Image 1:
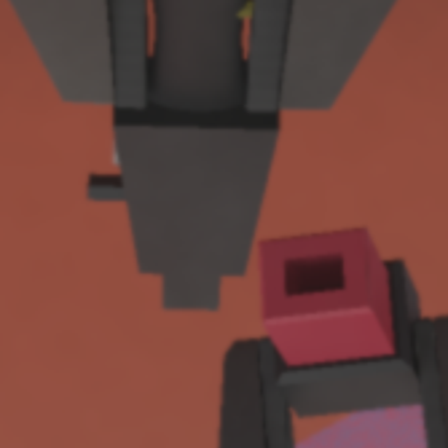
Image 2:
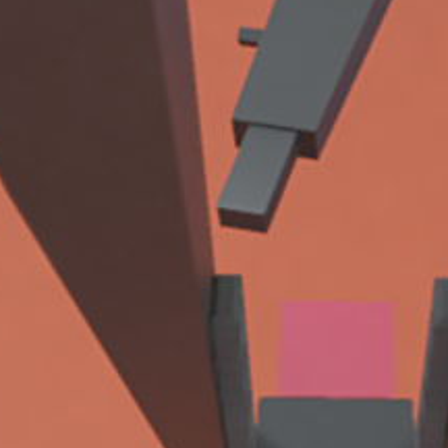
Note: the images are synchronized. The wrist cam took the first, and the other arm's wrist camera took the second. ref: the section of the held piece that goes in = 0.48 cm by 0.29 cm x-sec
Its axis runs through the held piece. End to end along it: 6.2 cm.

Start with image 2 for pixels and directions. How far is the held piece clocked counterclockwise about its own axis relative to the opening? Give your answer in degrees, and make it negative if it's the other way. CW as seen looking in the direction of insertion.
-4
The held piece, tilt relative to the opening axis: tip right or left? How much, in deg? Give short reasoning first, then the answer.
Tip at (241, 220)
30 mm back along its center line: (328, 9)
If it were straight, that would be at (255, 14)
The difference has a component of 73.1 px right
At about 9.63 px/mm, that's 73.1 / 9.63 = 7.6 mm
Its back end leans asin(7.6 / 30) = 15° that way, so its tip points left
Answer: left, 15 deg
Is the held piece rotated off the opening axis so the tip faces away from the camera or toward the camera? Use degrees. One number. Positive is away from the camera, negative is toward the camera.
4
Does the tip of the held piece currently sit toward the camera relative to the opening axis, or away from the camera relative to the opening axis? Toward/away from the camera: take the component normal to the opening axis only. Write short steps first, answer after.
Image 2: tip at (241, 220), opening at (337, 328)
Image 1: tip at (191, 294), opening at (313, 274)
Let g be the gap along the axis, d the offset away from image 2's camera, and s the offset to the right in image 2
s ≈ -9.3 mm
In image 2 it looks 9.8 mm out along the axis: 0.76 g - 0.65 d - 0.03 s = 9.8
In image 1 it looks 3.5 mm out along the axis: 0.4 g + 0.86 d - 0.33 s = 3.5
Solving: g = 9.3 mm, d = -3.8 mm
Answer: toward
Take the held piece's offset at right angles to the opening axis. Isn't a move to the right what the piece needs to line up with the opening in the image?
Yes
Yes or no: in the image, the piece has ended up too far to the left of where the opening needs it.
Yes
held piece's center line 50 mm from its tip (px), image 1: (198, 42)
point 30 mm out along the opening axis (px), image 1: (237, 136)
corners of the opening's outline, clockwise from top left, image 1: (283, 259), (342, 252), (345, 289), (285, 296)
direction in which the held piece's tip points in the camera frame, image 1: [0.00, 0.45, 0.89]
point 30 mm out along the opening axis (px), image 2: (341, 107)
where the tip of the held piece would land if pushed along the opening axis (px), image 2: (235, 295)
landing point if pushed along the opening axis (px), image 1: (217, 330)
